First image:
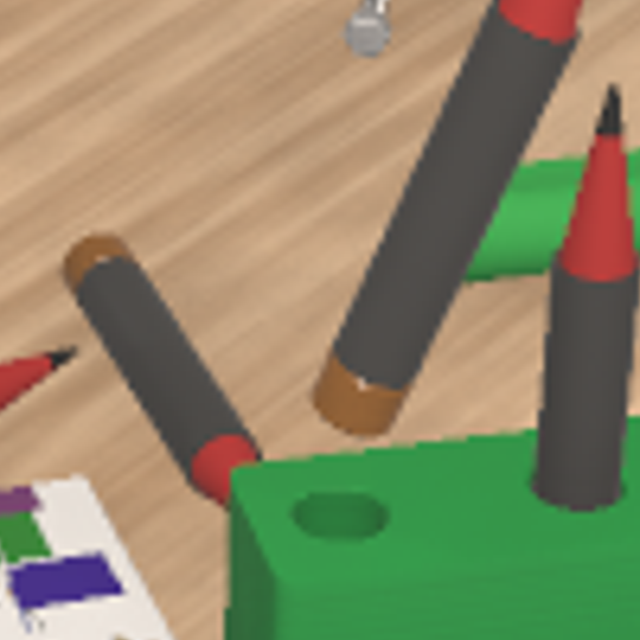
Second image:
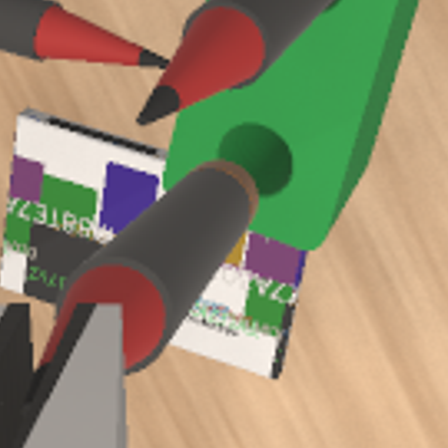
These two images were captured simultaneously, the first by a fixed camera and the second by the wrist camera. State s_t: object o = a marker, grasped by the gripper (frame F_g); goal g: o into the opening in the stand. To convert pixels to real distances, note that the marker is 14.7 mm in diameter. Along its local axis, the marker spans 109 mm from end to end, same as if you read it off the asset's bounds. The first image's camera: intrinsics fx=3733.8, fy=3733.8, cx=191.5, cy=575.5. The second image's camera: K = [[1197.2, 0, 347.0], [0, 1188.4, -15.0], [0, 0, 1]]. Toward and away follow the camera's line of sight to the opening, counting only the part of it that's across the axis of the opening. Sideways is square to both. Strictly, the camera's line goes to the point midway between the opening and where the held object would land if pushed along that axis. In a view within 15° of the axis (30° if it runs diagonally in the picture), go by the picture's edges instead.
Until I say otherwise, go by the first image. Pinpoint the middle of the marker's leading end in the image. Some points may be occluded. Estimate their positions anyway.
(349, 413)
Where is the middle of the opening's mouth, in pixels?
(339, 513)
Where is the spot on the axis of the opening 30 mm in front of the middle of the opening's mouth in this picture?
(347, 358)
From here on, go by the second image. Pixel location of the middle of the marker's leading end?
(219, 198)
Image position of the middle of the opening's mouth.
(254, 161)
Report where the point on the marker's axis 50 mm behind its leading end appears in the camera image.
(161, 262)
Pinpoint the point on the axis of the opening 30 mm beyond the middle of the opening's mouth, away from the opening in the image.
(198, 229)
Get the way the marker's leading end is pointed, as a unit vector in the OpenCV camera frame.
[0.06, -0.01, 1.00]
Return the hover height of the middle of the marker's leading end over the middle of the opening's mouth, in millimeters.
19.2 mm
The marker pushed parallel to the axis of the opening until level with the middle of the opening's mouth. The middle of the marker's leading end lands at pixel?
(253, 156)
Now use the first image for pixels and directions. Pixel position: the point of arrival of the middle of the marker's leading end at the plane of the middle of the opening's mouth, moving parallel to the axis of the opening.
(344, 511)
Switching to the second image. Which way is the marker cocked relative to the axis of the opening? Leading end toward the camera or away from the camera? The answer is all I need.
away
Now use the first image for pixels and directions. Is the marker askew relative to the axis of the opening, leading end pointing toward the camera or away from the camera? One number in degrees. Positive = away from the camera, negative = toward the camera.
1
